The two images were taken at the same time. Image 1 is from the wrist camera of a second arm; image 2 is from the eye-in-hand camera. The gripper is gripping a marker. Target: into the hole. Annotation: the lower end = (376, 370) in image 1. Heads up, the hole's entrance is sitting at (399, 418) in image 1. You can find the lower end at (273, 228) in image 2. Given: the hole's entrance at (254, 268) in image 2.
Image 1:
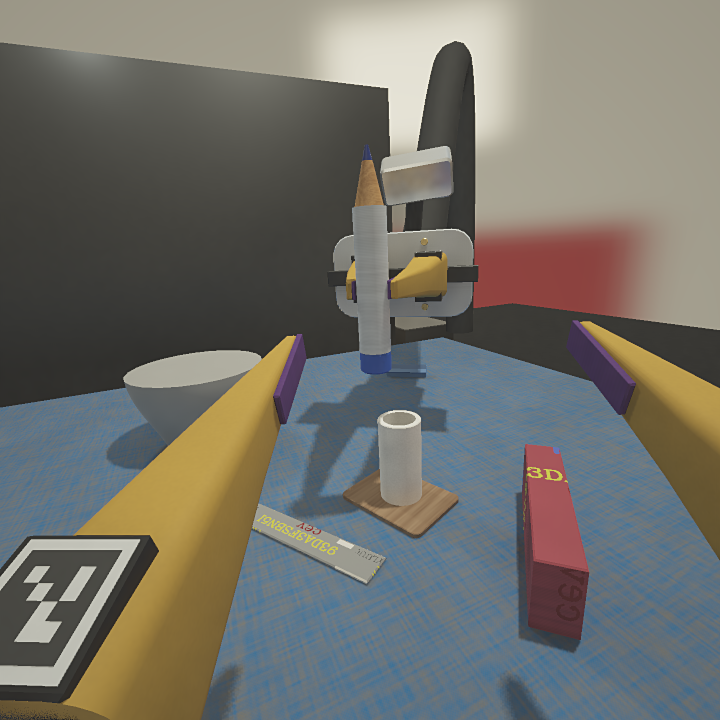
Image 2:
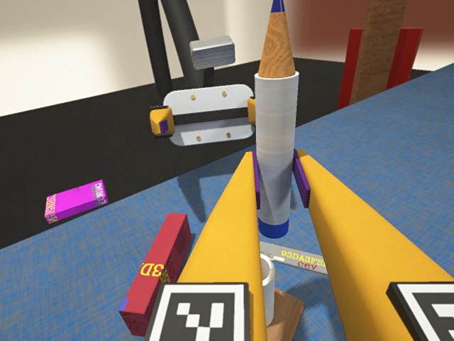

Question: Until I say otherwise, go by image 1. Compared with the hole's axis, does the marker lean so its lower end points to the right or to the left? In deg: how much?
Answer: 0°
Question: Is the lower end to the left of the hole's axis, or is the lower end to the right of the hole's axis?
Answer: left
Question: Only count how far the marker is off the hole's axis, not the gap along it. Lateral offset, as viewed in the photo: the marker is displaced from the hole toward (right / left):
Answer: Left
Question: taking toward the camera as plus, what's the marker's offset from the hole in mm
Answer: +2 mm
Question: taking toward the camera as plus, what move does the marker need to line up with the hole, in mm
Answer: -2 mm
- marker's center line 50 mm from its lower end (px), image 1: (372, 272)
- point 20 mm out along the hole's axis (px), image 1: (398, 383)
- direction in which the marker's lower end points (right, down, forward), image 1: [0.05, 0.96, 0.27]
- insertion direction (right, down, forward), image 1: [0.05, 0.96, 0.27]
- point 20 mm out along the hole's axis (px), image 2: (253, 245)
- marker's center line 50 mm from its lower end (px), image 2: (274, 146)
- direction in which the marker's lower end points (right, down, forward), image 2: [0.08, 0.84, 0.53]
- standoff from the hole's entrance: 28 mm
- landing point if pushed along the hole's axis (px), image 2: (272, 262)
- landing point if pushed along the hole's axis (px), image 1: (378, 420)
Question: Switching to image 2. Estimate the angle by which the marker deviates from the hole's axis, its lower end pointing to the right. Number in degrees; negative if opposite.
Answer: 0
